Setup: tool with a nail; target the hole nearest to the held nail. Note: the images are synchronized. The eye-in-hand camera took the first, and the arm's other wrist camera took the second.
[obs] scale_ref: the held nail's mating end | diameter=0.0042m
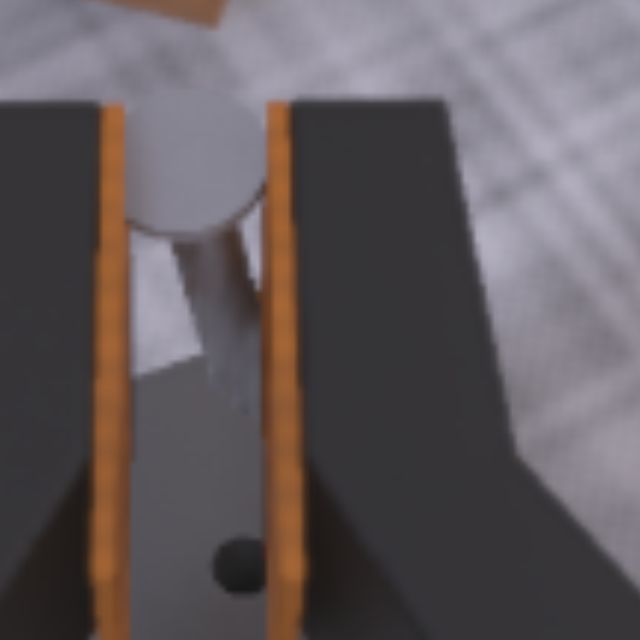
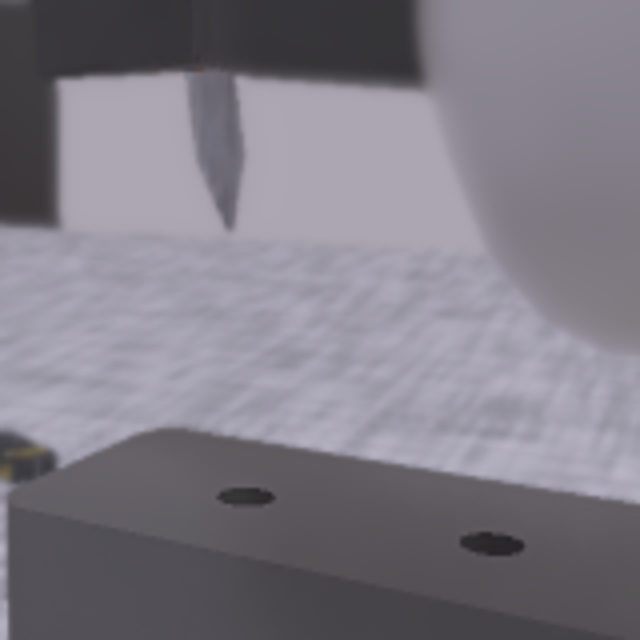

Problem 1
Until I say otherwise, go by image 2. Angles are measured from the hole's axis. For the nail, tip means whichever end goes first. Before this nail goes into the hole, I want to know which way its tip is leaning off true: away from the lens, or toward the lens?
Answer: Away from the lens

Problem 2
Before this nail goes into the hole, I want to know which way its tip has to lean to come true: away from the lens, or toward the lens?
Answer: Toward the lens

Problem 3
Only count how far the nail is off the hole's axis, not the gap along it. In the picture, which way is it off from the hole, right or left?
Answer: left

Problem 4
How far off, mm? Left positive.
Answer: 1.2 mm

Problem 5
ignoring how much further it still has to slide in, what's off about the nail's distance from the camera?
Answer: it's too far

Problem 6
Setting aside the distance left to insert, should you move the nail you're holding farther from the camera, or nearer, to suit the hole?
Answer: Nearer

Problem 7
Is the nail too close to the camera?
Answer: No.

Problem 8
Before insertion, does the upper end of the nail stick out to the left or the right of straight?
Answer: left

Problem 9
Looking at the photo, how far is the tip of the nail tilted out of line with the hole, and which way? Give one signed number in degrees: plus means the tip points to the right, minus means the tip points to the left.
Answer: 7°

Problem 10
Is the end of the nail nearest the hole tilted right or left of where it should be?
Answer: right
